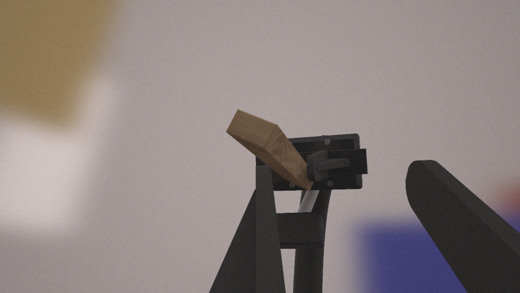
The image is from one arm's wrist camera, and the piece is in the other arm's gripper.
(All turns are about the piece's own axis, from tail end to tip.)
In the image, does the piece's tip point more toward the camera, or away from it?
toward

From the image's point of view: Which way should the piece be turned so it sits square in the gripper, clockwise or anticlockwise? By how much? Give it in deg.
26° anticlockwise

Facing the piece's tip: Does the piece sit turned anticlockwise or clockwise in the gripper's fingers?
clockwise

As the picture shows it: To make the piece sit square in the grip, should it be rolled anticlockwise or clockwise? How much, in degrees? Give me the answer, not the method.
26° anticlockwise
